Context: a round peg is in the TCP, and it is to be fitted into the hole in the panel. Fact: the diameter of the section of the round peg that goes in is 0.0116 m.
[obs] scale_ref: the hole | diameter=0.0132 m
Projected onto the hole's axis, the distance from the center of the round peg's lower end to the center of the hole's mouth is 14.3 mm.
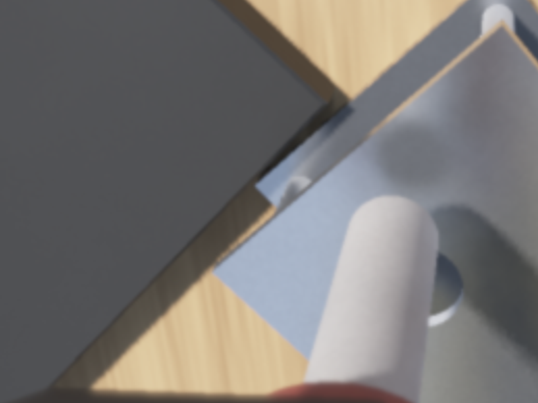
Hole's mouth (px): [418, 288]
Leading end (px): [393, 238]
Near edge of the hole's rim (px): [425, 247]
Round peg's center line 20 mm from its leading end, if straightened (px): [377, 315]
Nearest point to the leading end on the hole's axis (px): [411, 337]
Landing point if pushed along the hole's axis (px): [402, 193]
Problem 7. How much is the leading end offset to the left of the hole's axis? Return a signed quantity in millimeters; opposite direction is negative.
4.5
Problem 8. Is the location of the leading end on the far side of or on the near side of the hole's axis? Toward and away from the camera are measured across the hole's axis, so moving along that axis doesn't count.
Near side
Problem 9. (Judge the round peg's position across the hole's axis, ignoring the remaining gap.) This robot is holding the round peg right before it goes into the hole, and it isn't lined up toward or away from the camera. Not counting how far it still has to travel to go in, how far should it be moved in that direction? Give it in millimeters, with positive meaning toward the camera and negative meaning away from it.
-14.1 mm
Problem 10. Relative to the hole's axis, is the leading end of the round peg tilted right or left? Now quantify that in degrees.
0°
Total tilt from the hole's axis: 0°
